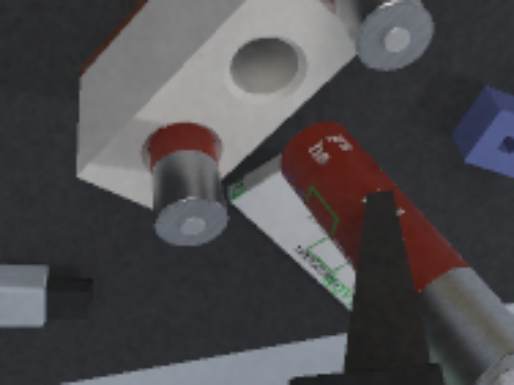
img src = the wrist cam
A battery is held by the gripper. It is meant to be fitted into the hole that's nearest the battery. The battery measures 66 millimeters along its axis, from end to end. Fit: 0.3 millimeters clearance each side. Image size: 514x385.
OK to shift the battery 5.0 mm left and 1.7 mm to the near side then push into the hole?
Not yet. Swing the battery's tail end 16 degrees left and 5 degrees to the near side, pivoting on its tip. Then make that move, and guide it straight in.
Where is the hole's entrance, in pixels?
(266, 71)
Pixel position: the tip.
(313, 151)
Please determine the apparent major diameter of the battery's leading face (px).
78 px
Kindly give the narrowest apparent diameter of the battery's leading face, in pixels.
47 px
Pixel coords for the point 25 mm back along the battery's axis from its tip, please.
(372, 223)
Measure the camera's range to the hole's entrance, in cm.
17.7 cm
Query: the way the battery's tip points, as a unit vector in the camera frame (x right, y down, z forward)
[-0.53, -0.60, 0.60]
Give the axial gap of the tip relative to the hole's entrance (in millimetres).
32.9 mm
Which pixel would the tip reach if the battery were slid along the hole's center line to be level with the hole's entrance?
(285, 70)
